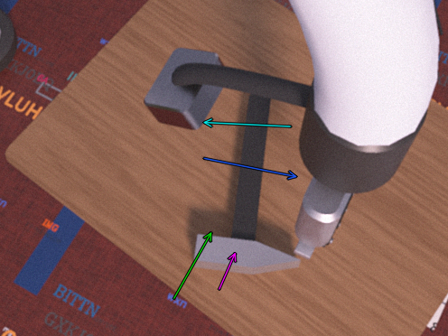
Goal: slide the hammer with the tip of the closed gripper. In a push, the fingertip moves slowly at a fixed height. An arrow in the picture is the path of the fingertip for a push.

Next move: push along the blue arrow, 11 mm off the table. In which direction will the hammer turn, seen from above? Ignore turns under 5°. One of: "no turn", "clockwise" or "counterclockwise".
clockwise
